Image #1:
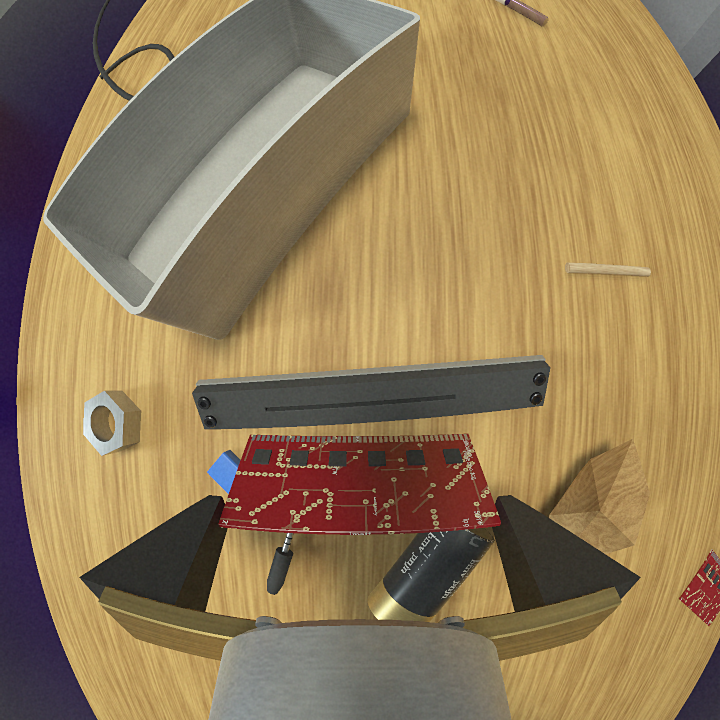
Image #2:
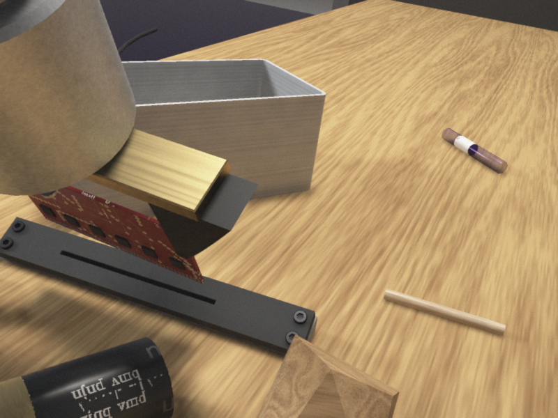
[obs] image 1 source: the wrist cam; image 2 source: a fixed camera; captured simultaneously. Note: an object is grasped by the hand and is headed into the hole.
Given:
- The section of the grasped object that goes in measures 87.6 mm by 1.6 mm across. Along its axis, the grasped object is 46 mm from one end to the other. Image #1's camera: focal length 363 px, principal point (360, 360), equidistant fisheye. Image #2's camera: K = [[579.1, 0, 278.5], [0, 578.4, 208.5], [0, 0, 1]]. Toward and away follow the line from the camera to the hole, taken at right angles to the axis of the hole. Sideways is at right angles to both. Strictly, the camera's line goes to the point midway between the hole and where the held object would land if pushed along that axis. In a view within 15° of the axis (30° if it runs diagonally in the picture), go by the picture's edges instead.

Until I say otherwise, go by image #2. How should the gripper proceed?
Twist the object 5° counterclockwise, as seen from its rear end. Shift the object 1 mm left and 1 mm toward the camera. Then guide it straight in.
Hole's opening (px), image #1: (359, 404)
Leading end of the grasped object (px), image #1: (359, 437)
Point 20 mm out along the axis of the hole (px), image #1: (359, 431)
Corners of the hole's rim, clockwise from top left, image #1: (268, 407), (452, 395), (452, 399), (269, 411)
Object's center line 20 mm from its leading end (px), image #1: (359, 473)
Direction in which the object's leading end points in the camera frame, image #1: [-0.01, -0.46, 0.89]
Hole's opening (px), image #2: (135, 276)
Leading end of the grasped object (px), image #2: (122, 248)
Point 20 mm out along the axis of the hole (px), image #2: (123, 257)
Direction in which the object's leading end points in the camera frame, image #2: [0.06, 0.53, 0.84]
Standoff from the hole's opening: 26 mm
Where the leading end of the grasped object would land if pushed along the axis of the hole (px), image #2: (136, 273)
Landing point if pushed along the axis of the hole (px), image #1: (359, 401)
